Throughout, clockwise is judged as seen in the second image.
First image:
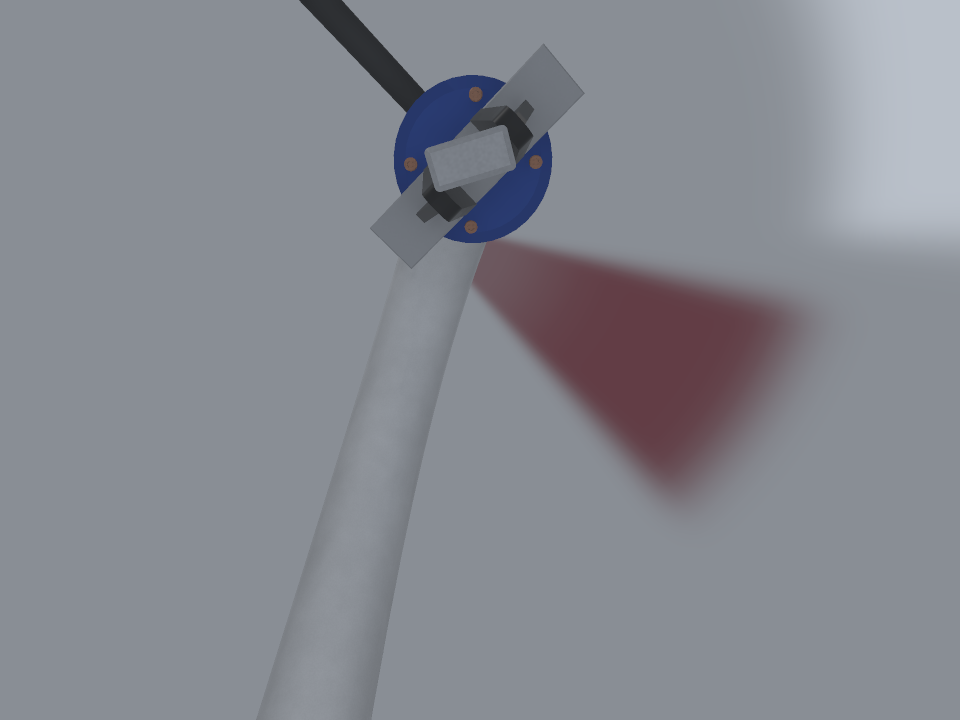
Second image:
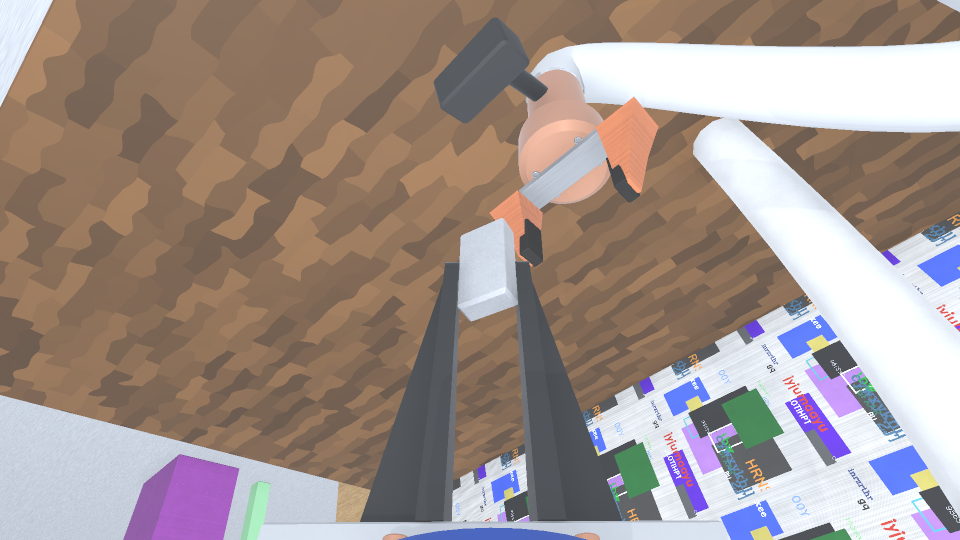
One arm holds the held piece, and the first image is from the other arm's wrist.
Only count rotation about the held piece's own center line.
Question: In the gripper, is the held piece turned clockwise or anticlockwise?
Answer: Anticlockwise

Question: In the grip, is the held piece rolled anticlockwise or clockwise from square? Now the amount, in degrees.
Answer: Anticlockwise, 28.3°
